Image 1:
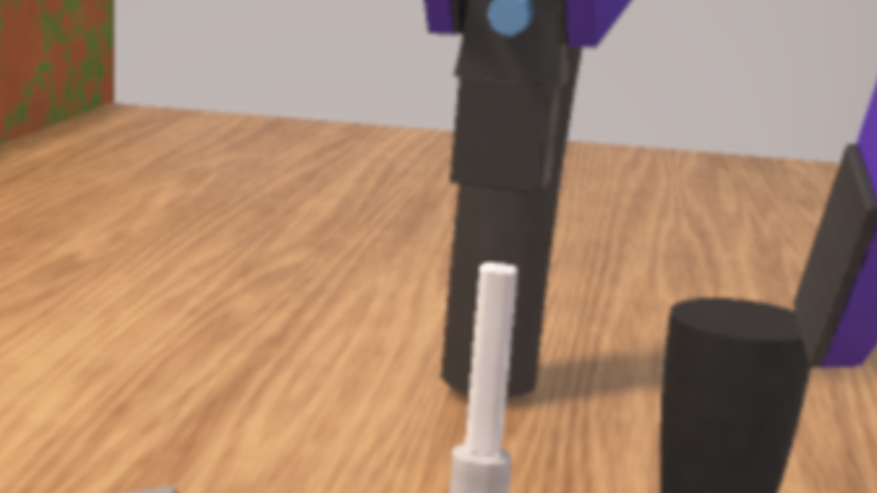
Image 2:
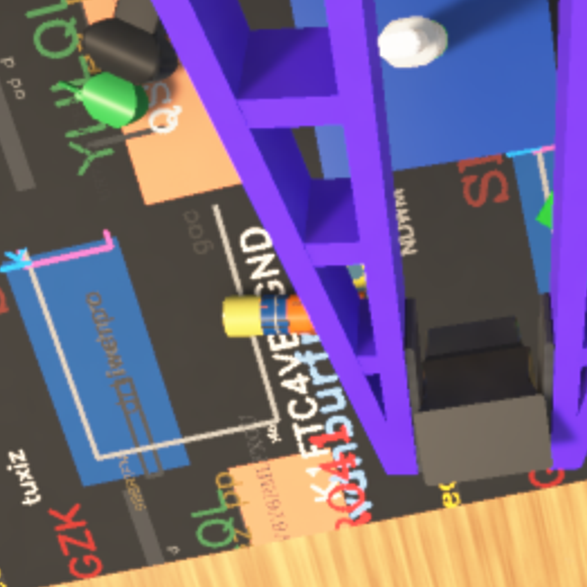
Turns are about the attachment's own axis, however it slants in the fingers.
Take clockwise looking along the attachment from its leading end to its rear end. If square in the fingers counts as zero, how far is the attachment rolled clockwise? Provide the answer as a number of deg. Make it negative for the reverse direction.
6.4
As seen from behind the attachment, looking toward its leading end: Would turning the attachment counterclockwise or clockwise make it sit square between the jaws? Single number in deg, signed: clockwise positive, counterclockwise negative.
6.4
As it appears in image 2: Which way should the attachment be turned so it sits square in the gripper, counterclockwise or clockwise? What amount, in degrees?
clockwise, 6.4°
